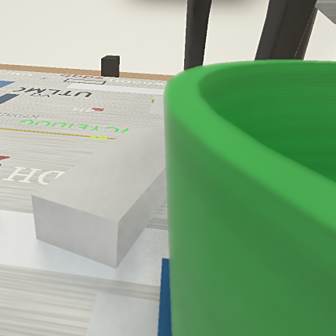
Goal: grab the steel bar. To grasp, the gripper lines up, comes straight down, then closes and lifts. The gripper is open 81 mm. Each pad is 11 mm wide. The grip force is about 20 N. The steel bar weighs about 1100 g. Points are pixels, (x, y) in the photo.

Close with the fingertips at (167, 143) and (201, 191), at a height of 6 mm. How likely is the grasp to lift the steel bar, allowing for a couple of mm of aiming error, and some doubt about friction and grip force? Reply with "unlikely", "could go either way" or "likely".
unlikely
